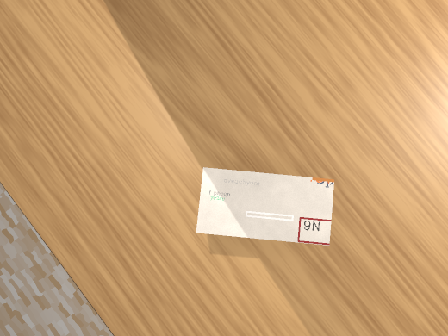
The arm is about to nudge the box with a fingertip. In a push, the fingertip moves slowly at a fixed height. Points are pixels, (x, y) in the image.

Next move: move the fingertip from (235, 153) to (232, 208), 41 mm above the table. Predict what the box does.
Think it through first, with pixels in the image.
In the image, it goes mostly down.
The center of mass is at (265, 204).
The push's line passes left of the center of mass.
Pushing down, left of the center of mass, turns it counterclockwise.
Answer: It slides, and turns counterclockwise by about 30° (seen from above).
